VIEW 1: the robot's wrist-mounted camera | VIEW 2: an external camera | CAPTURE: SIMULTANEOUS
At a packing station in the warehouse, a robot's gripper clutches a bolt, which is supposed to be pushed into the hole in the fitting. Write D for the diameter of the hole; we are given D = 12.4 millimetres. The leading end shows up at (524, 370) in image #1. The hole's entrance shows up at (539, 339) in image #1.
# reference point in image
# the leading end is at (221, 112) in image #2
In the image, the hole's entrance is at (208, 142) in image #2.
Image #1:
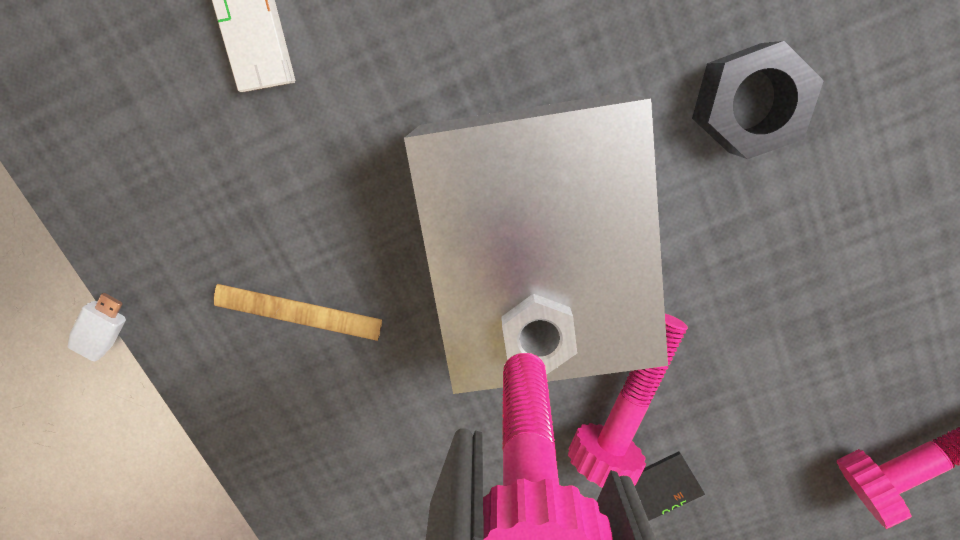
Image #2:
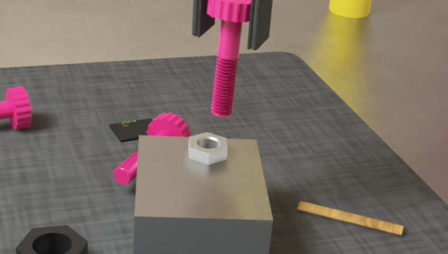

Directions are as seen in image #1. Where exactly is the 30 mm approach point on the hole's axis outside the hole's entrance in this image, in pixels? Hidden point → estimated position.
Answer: (549, 389)
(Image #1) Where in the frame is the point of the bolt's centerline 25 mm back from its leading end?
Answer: (527, 428)
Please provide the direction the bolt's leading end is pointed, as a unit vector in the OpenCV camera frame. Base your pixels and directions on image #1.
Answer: [0.04, -0.40, 0.92]
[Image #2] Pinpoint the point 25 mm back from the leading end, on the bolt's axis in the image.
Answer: (226, 71)
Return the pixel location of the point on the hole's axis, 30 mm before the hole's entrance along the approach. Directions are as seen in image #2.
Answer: (212, 95)
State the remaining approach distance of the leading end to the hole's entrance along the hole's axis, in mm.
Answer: 20.1 mm
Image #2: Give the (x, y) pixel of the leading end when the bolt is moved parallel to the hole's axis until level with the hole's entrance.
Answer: (218, 144)
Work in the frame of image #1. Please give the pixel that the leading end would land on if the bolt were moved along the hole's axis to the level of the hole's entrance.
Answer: (520, 339)
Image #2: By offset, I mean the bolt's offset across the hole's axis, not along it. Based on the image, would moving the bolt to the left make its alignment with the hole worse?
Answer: No
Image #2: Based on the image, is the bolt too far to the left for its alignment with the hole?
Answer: No
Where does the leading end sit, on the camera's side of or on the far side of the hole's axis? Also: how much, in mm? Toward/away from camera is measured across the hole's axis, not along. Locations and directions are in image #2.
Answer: 0.6 mm to the camera's side
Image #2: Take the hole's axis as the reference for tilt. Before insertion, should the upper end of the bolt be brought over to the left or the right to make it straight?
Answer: left
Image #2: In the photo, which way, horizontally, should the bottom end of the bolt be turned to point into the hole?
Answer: Right
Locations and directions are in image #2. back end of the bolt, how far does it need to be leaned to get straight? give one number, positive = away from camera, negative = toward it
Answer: -5.0°
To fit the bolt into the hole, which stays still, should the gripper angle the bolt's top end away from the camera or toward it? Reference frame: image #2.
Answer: Angle the top end 5.0 degrees toward the camera.
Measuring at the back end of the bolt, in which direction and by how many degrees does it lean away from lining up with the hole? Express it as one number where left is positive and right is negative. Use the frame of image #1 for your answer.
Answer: +2.1°
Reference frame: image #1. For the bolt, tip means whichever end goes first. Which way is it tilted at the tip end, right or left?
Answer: right
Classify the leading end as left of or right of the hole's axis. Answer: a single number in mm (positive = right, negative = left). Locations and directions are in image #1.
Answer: -5.8
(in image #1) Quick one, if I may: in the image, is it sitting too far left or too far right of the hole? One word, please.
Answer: left
